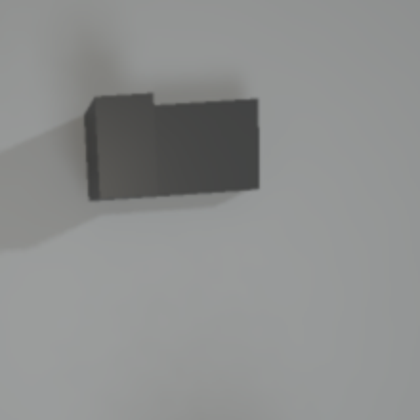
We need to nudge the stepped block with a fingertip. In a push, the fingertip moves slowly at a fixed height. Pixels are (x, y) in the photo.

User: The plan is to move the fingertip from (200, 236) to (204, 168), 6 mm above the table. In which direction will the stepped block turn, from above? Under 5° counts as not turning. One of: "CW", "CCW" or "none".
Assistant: CCW
